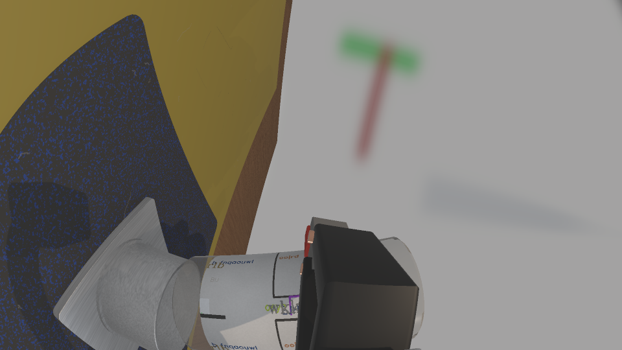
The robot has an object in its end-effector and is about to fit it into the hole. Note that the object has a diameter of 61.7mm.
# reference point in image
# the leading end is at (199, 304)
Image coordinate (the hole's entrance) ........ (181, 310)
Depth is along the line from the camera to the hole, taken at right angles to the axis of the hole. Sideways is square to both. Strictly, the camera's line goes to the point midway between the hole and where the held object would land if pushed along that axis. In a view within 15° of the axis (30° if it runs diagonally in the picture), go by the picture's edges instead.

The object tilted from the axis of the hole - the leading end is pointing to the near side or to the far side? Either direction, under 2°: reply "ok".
Far side
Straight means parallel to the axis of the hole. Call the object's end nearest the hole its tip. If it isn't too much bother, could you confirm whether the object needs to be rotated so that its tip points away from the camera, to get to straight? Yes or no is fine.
No
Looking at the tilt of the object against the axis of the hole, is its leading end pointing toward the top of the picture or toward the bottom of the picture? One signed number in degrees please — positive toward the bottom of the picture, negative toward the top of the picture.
+11
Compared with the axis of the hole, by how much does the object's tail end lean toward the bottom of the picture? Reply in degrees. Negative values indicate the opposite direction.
-11
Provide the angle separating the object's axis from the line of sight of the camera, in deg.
59°
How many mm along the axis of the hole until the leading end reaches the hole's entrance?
11 mm
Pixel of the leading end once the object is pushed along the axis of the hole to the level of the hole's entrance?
(184, 299)
